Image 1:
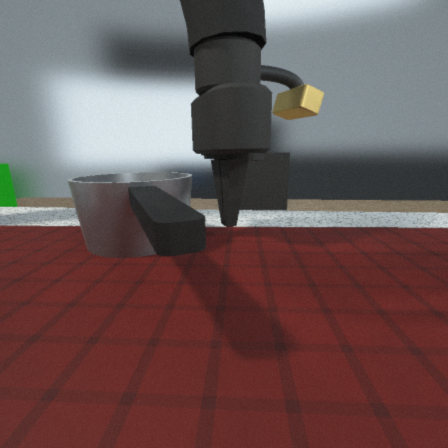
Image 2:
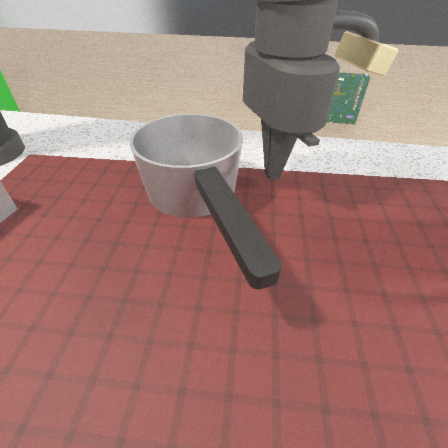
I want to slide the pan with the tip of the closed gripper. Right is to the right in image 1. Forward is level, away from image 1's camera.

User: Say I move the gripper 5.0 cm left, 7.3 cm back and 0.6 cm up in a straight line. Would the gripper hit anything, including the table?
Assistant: Yes
